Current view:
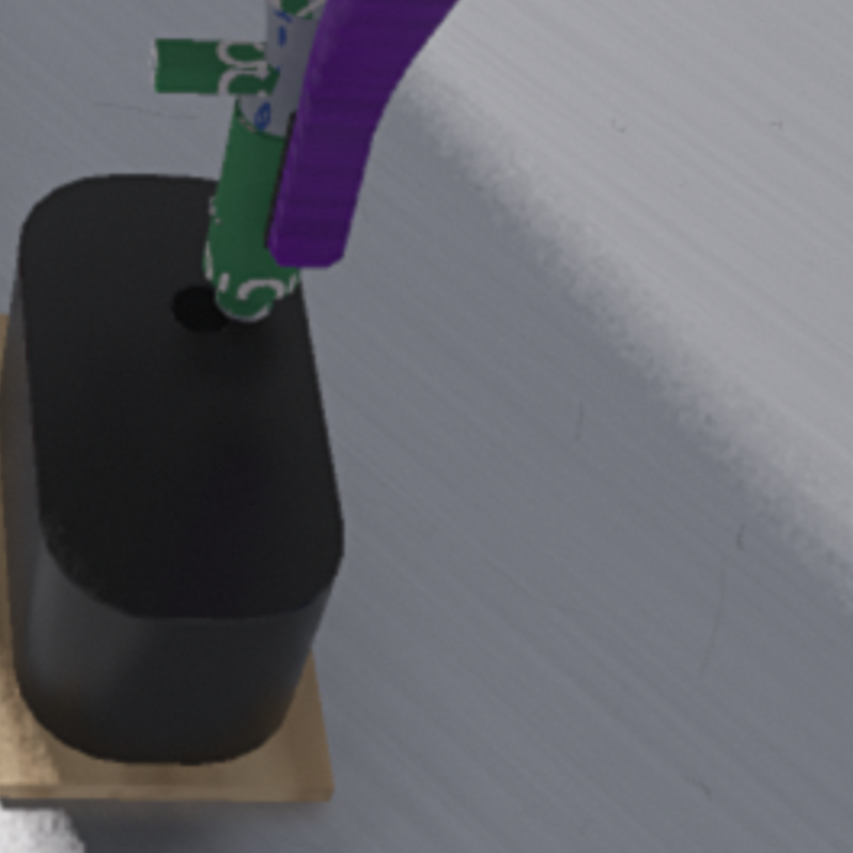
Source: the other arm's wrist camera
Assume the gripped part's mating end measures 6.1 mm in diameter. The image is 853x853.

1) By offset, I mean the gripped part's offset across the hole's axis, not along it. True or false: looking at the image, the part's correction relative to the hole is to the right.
False
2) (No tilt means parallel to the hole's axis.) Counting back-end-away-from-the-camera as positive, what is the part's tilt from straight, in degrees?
8 degrees
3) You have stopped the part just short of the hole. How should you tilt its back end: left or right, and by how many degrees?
Right, 2°
